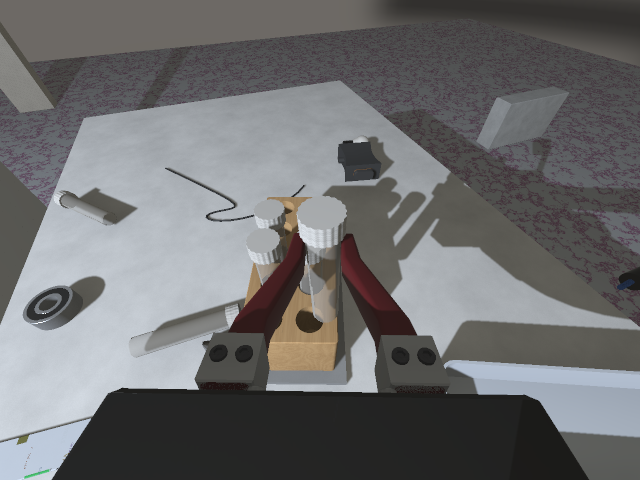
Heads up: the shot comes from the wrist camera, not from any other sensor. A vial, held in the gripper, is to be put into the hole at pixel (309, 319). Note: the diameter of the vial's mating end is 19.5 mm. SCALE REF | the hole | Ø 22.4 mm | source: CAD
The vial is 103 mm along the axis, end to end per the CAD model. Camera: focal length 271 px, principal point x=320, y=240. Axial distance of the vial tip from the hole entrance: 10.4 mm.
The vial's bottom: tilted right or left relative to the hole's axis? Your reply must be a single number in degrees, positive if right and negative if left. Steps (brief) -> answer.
Bottom at x=325, y=311
50 mm back along its center line: x=324, y=274
If it were straight, that would be at x=326, y=274
The difference has a component of 2.4 px left
At about 1.59 px/mm, that's 2.4 / 1.59 = 1.5 mm
Its top leans asin(1.5 / 50) = 2° that way, so its bottom points right
Final answer: +2
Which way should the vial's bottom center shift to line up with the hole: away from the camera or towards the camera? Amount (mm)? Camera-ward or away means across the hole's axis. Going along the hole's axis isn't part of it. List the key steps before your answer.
Bottom at x=325, y=311, hole at x=309, y=319
Gap along the axis ≈ 10.4 mm
Pushed straight in, it lands at x=325, y=317
Its miss has a component of 1.6 px away from the camera
Scale that way ≈ 1.19 px/mm
Offset = 1.6 / 1.19 = 1.3 mm
Final answer: 1.3 mm towards
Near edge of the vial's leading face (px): x=325, y=322
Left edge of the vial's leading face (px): x=314, y=311
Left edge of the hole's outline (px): x=295, y=319
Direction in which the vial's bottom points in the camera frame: [0.03, 0.66, 0.75]
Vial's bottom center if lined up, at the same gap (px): x=309, y=313
